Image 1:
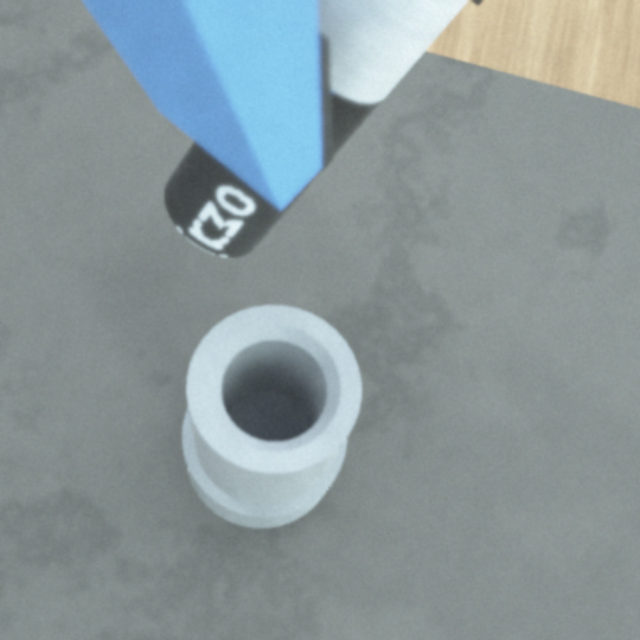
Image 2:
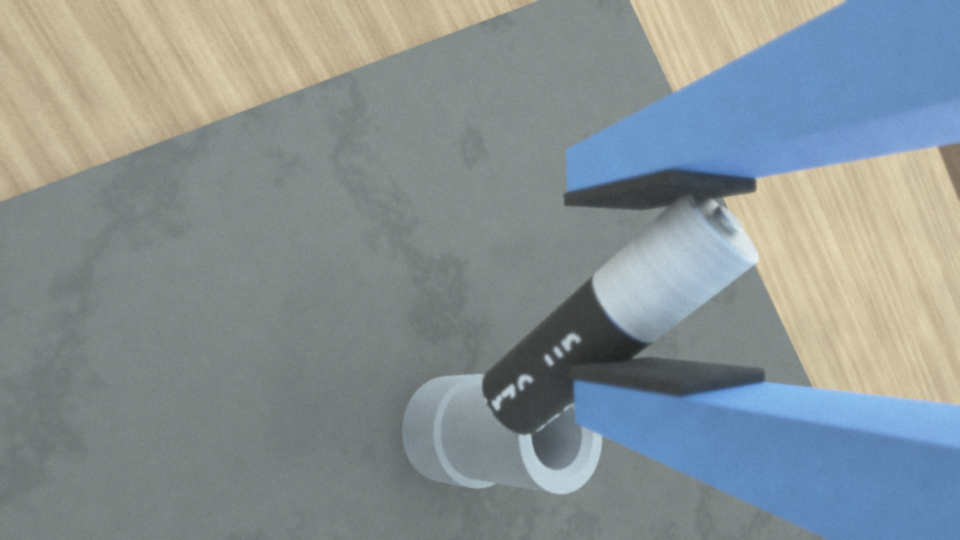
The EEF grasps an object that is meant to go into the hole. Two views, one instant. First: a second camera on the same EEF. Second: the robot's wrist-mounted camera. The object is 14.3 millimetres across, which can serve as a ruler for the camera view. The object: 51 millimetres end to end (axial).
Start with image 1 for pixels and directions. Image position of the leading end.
(212, 214)
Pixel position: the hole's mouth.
(275, 386)
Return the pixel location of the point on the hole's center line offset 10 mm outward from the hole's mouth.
(279, 365)
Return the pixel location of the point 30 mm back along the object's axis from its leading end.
(337, 50)
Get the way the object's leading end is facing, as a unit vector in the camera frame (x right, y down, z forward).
[-0.56, 0.47, 0.68]
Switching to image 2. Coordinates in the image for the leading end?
(511, 401)
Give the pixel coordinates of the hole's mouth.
(562, 434)
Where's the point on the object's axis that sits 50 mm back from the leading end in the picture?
(724, 223)
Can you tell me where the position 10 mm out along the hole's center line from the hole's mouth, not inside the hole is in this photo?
(596, 436)
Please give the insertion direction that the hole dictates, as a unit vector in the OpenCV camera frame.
[-0.58, 0.17, 0.80]
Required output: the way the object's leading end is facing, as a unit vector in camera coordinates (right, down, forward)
[-0.59, 0.62, 0.51]
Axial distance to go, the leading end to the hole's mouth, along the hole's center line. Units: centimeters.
1.0 cm
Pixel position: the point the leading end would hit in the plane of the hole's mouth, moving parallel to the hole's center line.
(481, 401)
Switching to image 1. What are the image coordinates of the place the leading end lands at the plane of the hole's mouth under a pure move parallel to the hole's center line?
(213, 245)
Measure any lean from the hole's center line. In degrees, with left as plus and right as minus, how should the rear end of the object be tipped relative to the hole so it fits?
+26°
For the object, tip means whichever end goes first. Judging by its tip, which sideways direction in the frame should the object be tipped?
Right
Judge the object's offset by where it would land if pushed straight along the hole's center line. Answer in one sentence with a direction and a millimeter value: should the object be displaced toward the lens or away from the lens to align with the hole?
It should be displaced 21 mm toward the lens.
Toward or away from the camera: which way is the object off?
Away from the camera
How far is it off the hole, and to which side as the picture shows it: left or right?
10 mm to the left
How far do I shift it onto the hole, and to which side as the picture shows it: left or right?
10 mm to the right
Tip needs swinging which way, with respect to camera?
Away from the camera.
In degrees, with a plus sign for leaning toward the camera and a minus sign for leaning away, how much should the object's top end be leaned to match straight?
+17°
